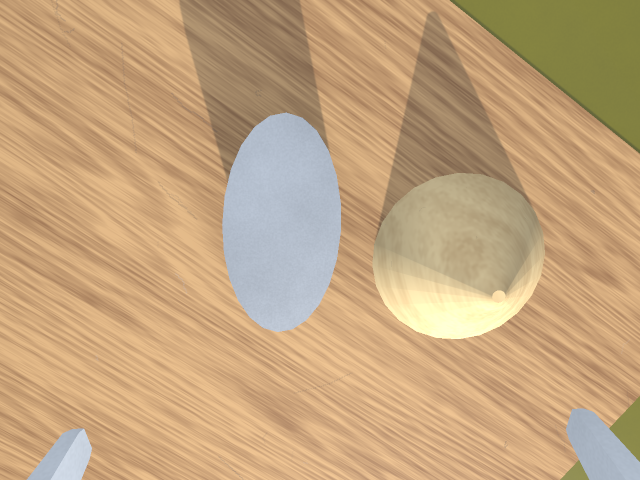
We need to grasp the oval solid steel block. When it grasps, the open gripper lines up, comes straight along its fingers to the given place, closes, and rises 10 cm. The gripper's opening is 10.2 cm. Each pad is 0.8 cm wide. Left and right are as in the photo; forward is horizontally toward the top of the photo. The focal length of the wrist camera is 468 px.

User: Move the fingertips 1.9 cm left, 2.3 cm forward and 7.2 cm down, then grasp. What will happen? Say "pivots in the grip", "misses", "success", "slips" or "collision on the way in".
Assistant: misses

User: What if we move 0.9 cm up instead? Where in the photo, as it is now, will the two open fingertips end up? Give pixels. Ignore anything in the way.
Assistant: [65, 469] and [594, 448]

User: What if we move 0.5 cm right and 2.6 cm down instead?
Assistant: [152, 376] and [536, 360]
